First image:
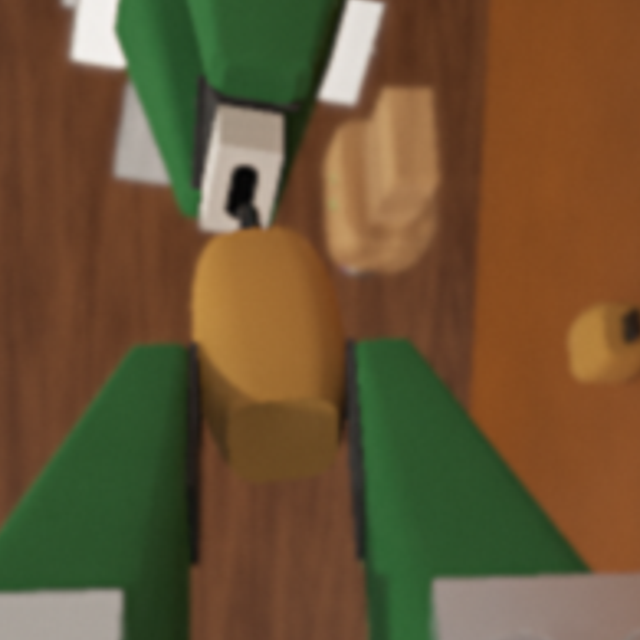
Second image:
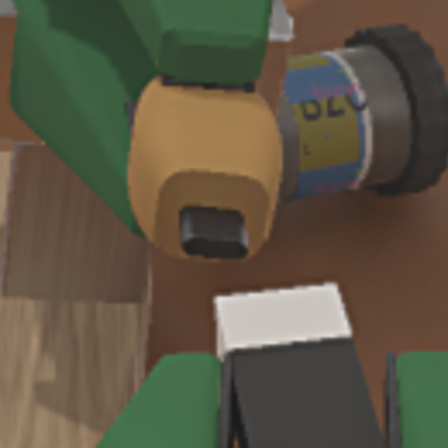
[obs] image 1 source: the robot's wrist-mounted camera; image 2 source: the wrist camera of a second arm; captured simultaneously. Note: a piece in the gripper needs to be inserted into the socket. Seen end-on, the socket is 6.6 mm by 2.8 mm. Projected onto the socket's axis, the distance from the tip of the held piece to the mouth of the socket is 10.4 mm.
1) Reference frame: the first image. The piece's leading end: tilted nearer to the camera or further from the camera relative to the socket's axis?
Nearer
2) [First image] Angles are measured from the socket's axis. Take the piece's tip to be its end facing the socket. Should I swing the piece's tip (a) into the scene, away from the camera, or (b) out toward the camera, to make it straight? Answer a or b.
a
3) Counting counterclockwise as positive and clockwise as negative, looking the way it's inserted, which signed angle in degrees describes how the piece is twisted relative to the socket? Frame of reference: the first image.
11°
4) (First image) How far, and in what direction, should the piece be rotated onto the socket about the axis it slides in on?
11 degrees clockwise
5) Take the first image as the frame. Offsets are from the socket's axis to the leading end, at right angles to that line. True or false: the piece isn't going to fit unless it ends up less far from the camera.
False
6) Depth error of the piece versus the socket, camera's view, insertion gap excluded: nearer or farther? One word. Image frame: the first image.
nearer
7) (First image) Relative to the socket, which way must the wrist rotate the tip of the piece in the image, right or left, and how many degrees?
Right, 6 degrees
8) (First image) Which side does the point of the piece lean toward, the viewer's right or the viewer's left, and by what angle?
The viewer's left, 6°
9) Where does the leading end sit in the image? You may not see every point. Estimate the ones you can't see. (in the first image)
(249, 227)
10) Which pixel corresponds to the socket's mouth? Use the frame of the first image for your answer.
(241, 192)
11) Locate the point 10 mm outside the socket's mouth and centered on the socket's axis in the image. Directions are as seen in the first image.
(242, 256)
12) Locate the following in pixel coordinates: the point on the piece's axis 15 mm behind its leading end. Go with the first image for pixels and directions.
(268, 345)
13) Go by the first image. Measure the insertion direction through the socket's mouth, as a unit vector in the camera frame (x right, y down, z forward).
[-0.08, -0.67, 0.74]
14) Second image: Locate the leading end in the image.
(215, 249)
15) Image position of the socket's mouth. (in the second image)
(276, 319)
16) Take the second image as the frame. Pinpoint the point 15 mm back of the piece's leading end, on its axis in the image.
(204, 167)
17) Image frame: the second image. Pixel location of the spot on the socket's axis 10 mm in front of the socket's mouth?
(257, 247)
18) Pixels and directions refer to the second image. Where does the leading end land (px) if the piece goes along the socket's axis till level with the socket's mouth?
(233, 324)
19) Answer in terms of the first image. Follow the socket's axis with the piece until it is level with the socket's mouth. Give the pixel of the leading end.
(248, 161)
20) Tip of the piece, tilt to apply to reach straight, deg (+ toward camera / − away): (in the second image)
-7°
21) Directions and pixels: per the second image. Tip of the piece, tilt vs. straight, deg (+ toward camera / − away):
7°
